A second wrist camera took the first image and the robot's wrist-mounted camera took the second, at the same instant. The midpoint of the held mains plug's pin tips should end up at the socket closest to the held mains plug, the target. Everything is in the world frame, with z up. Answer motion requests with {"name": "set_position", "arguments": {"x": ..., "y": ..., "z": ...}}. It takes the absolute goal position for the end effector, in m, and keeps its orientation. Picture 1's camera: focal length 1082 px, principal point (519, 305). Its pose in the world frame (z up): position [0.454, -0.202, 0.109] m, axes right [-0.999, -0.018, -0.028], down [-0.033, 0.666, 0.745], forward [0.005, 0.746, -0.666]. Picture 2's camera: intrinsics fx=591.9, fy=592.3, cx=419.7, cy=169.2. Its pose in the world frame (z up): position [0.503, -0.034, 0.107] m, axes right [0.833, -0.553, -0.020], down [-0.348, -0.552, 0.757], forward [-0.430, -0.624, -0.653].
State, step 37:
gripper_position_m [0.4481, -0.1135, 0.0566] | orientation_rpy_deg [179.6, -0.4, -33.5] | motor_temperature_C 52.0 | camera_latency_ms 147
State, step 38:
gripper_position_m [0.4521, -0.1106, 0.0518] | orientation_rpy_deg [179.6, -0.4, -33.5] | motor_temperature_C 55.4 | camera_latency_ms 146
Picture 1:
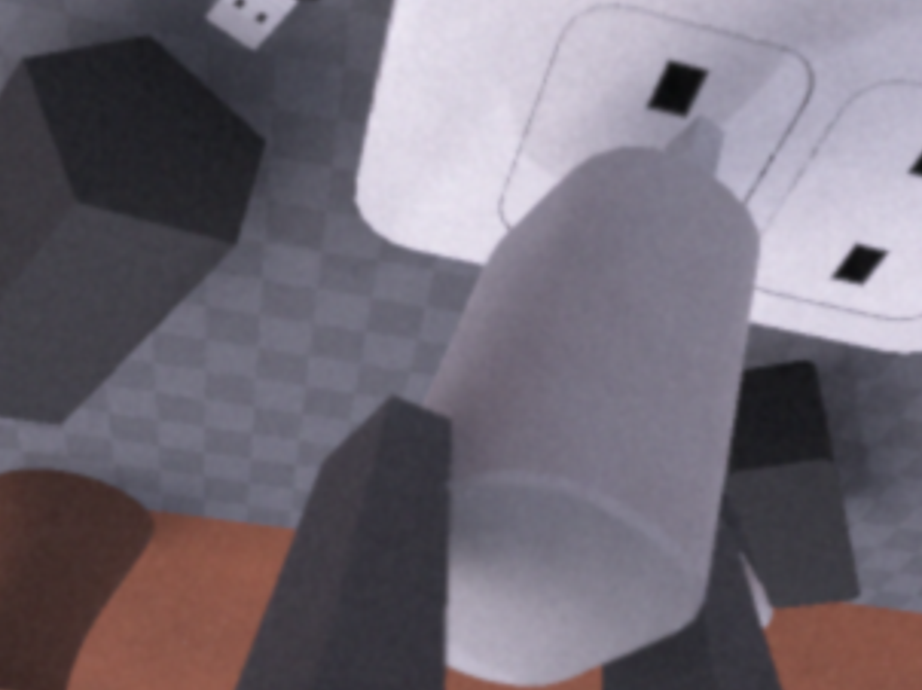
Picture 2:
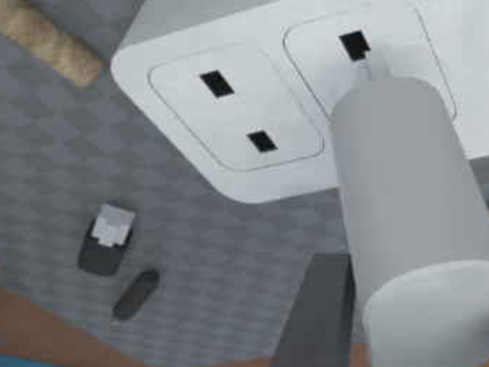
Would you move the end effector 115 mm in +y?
{"name": "set_position", "arguments": {"x": 0.4521, "y": 0.0044, "z": 0.0518}}
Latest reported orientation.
[179.6, -0.4, -33.5]
